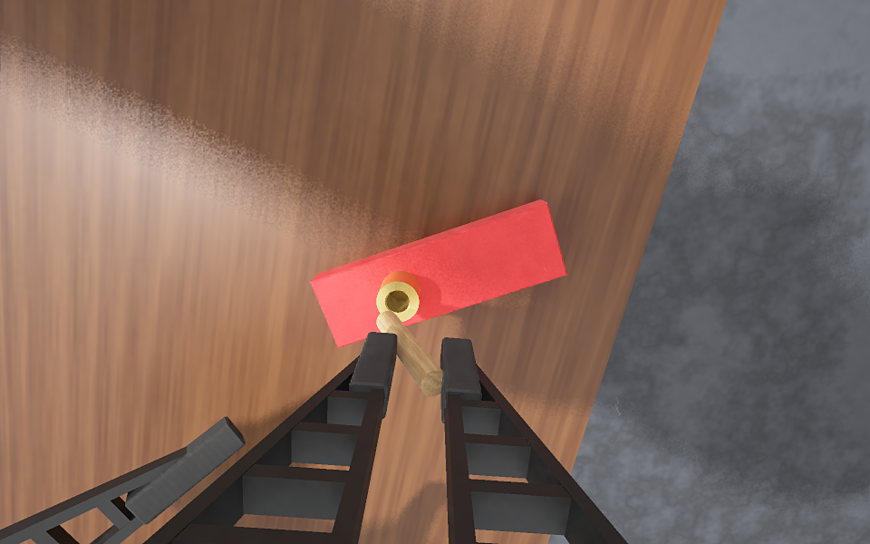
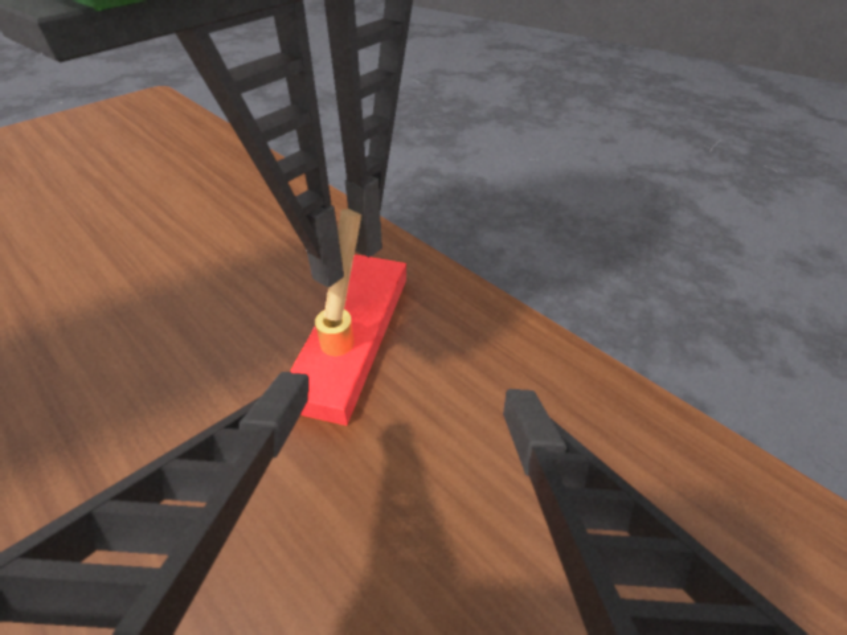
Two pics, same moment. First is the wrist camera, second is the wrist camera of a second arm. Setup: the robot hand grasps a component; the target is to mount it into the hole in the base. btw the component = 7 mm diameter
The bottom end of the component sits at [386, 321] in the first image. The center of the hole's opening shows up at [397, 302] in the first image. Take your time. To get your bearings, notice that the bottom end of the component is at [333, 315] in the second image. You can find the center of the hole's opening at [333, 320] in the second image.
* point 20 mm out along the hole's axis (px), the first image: [392, 323]
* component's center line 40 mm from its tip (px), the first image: [431, 379]
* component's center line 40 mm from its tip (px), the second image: [350, 217]
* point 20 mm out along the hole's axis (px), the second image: [326, 283]
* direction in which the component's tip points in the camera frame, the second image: [-0.24, 0.85, 0.47]
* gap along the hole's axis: 7.6 mm
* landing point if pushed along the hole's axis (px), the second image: [335, 328]
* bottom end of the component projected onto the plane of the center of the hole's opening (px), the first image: [389, 313]
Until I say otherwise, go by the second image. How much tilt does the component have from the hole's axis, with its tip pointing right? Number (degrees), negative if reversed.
-17.0
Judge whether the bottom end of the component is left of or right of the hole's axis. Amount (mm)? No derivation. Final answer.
right, 0.5 mm
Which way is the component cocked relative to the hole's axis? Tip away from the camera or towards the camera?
towards
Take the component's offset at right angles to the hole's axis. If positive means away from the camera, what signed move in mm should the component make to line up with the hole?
+4.9 mm
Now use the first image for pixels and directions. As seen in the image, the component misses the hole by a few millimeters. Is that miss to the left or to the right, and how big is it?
To the left, 1.8 mm
